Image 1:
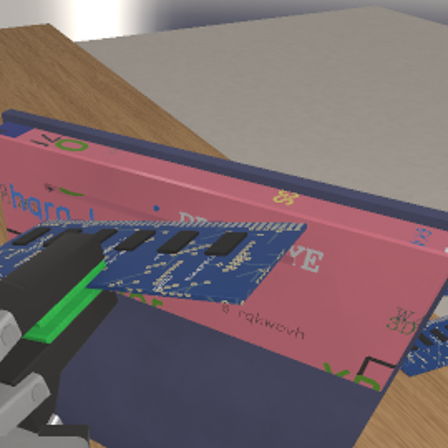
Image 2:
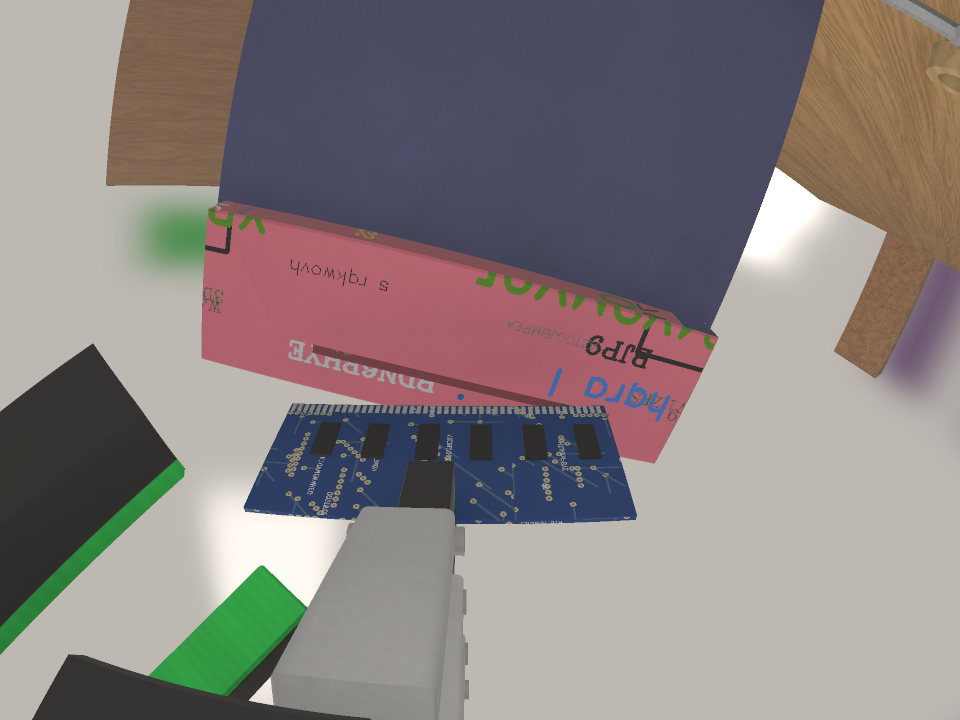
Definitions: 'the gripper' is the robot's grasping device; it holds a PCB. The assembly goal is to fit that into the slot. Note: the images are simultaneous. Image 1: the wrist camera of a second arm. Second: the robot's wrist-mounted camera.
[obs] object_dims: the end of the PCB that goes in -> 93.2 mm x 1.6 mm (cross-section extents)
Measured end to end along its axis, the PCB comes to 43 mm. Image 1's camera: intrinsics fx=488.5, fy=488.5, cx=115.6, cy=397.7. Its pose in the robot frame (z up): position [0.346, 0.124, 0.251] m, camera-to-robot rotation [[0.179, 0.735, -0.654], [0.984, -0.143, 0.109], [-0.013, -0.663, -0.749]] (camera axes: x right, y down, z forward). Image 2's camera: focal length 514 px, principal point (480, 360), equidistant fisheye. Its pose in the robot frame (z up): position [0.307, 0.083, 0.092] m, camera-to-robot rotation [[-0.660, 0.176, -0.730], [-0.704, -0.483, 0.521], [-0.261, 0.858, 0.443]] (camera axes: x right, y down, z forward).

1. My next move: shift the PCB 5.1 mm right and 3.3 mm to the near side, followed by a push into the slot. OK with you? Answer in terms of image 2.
Not yet. Tilt the PCB's rear end 4° to the near side, pivoting on its leading end. Twist it 15° clockwise, as seen from its rear end. Then make that move, and guide it straight in.
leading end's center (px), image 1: (155, 223)
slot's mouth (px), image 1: (155, 220)
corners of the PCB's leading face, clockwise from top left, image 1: (51, 219), (298, 222), (297, 228), (52, 224)
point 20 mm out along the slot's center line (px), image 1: (124, 247)
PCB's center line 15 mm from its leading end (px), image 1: (129, 242)
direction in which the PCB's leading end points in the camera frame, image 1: [0.55, -0.58, 0.60]
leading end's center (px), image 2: (444, 407)
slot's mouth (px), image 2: (464, 385)
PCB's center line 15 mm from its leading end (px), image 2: (441, 441)
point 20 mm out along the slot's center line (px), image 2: (461, 422)
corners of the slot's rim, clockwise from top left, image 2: (316, 345), (605, 413), (602, 420), (315, 353)
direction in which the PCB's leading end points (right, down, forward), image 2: [0.01, -0.52, 0.85]
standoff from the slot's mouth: 8.4 mm
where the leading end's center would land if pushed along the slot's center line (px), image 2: (446, 392)
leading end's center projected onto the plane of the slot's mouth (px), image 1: (168, 212)
